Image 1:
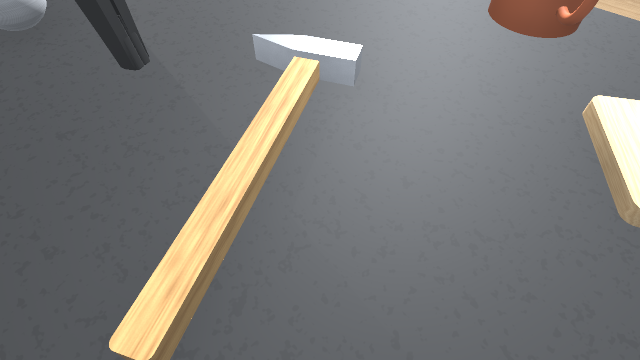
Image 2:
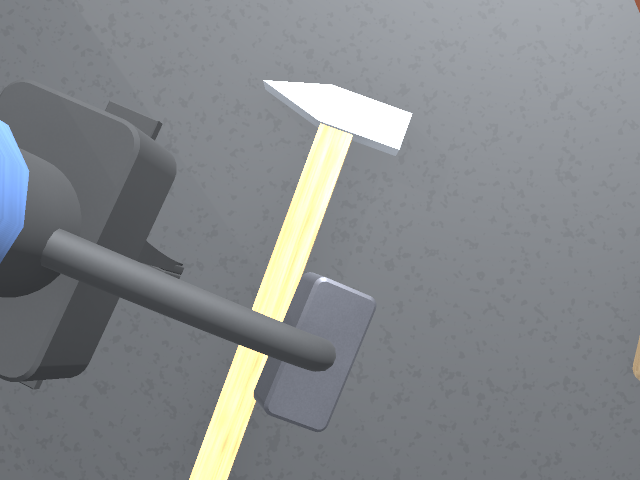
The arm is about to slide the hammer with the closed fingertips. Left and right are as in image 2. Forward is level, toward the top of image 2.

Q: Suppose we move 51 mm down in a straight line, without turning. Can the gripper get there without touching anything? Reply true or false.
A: true
